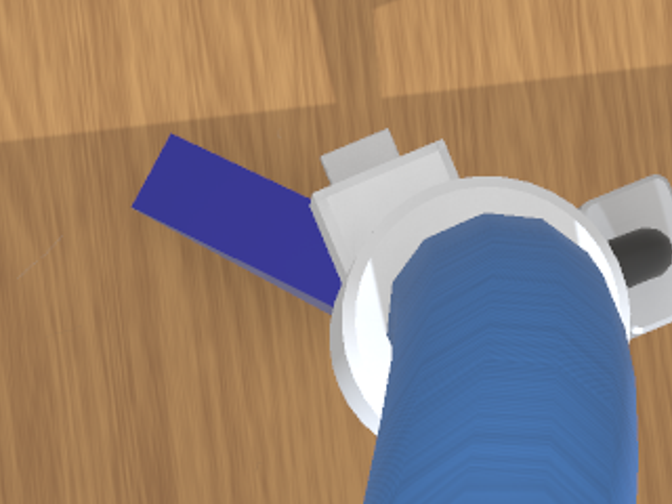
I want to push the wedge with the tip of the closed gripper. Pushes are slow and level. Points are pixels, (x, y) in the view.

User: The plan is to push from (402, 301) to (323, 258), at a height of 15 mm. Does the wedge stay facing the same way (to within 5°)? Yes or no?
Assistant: Yes
